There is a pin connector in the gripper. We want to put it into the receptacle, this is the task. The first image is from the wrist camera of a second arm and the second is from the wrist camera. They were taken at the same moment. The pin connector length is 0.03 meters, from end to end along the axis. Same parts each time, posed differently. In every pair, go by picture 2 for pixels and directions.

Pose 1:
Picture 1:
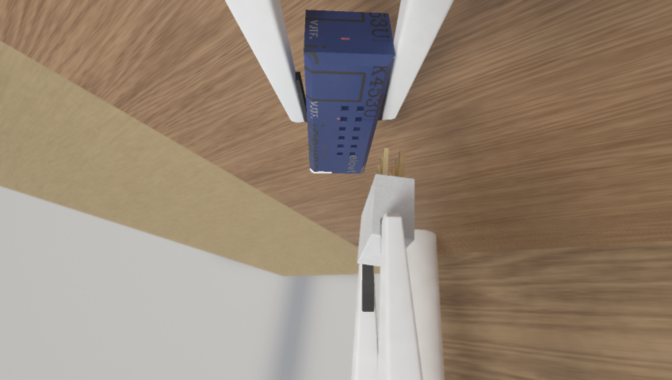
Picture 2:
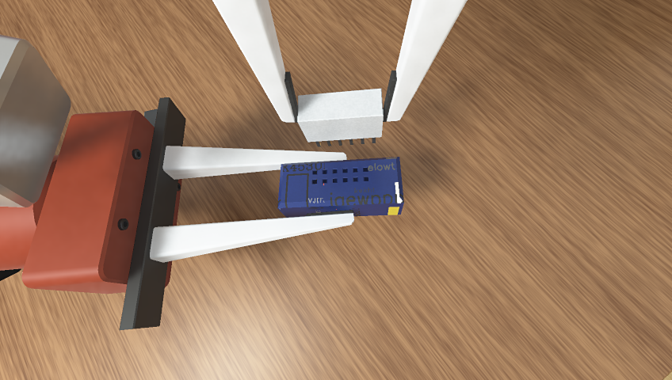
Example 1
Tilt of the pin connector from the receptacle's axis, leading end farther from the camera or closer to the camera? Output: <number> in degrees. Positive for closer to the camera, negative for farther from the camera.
-8
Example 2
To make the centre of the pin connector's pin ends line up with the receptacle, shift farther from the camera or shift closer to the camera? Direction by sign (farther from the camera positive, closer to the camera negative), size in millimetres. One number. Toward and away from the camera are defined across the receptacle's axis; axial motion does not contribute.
-12
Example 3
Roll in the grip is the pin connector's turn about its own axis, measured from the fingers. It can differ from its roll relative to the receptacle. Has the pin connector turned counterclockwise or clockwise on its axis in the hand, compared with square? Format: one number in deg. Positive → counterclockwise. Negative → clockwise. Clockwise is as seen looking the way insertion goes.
1
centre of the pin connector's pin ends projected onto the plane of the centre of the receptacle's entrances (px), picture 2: (348, 152)

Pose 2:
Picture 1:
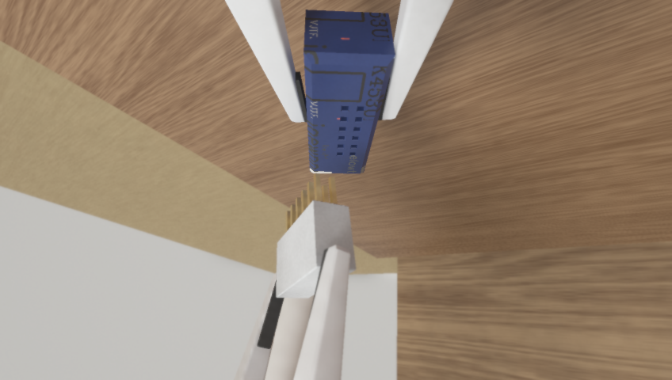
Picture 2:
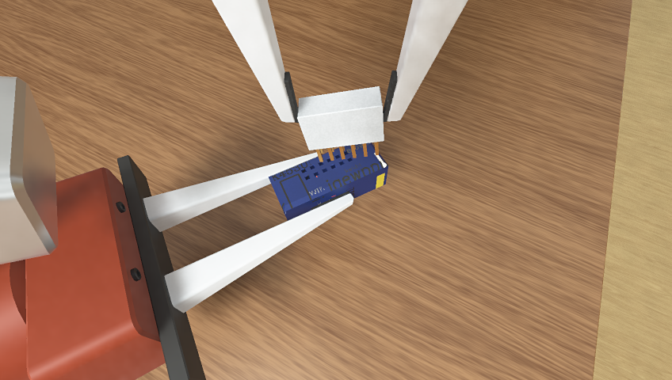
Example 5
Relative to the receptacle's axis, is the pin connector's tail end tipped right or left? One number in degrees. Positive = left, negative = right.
6
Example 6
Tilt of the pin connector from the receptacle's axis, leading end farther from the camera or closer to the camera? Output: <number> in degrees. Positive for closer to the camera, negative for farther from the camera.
2
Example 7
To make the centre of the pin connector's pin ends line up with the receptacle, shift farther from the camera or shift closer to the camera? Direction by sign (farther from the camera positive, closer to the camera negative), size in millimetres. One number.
11
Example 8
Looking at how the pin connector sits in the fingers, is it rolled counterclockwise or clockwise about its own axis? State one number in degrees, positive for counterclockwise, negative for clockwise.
1
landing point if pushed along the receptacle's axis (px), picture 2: (349, 179)

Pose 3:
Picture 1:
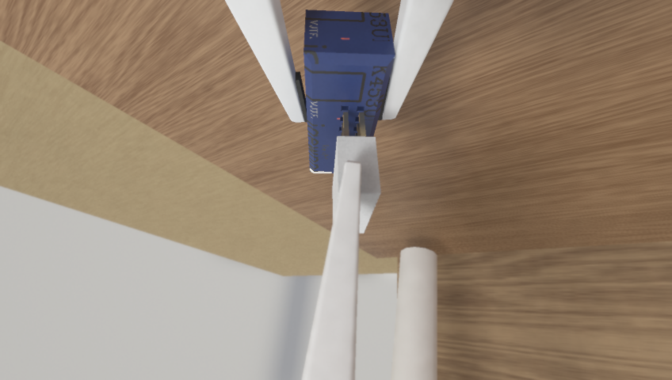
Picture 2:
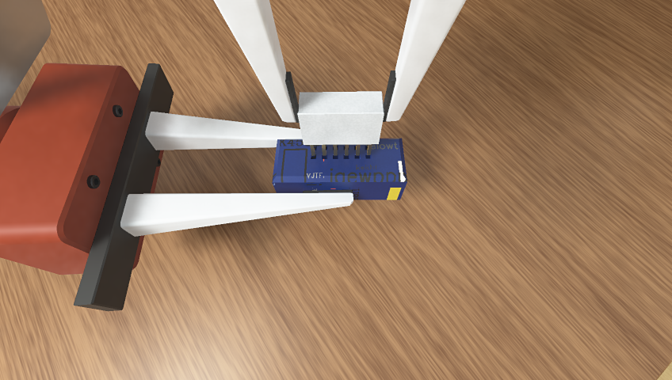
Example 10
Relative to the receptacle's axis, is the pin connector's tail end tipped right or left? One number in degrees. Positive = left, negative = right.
0
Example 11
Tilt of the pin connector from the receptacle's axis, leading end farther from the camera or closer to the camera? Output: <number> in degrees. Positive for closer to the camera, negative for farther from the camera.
0
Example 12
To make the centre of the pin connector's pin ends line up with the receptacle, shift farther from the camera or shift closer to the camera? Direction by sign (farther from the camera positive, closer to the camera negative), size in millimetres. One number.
0
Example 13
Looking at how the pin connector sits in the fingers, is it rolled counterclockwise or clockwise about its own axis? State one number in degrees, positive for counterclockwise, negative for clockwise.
0
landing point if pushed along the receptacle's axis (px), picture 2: (340, 152)

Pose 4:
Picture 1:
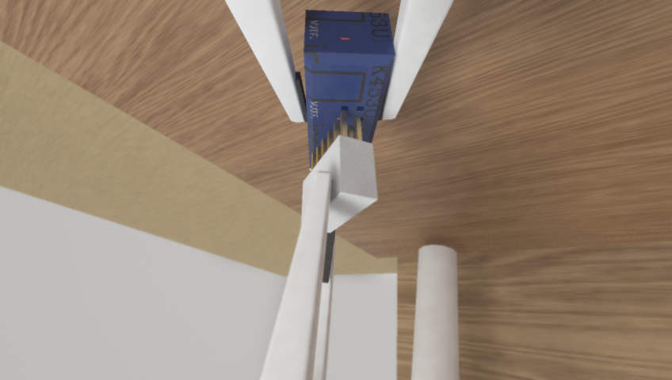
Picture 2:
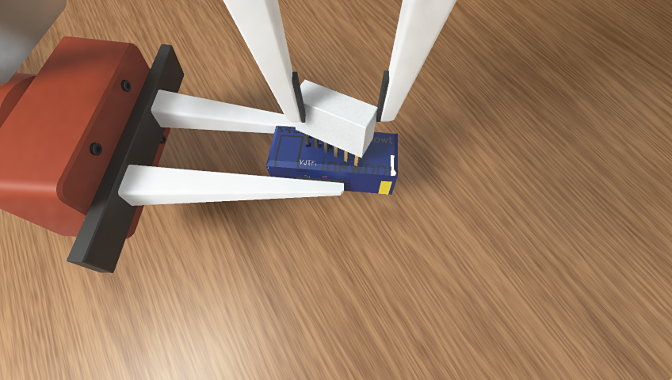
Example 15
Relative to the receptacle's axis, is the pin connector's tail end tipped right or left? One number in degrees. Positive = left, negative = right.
-1
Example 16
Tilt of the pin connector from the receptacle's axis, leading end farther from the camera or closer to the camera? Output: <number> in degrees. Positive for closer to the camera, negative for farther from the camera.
0
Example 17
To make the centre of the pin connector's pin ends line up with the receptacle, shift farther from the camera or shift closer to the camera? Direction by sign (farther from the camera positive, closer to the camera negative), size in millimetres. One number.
6
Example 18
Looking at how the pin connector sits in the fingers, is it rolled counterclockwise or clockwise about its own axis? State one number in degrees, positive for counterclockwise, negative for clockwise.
-28
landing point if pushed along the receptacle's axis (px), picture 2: (334, 151)

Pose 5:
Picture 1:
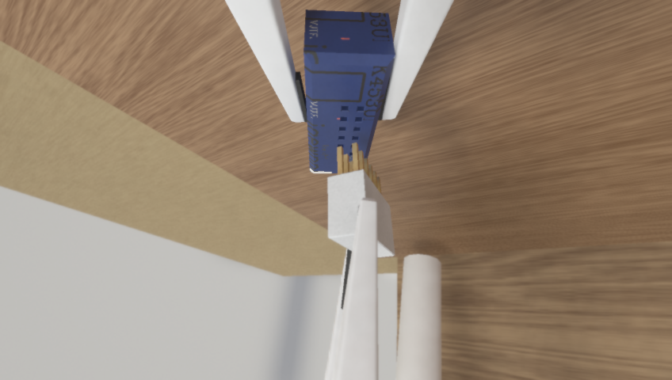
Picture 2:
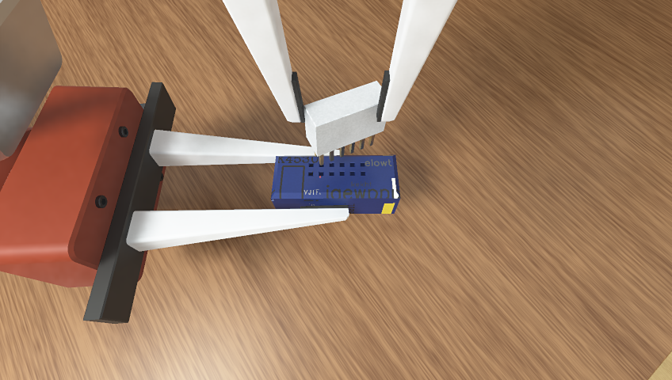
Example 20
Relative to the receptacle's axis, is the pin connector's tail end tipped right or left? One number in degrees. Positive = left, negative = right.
-3
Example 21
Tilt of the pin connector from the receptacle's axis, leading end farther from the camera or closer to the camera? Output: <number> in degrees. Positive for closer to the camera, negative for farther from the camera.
0
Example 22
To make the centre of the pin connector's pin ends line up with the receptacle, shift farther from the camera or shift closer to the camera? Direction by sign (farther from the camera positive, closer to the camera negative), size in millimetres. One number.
-4
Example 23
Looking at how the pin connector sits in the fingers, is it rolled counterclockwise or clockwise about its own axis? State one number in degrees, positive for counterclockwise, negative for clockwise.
26
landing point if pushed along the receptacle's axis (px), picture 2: (343, 162)
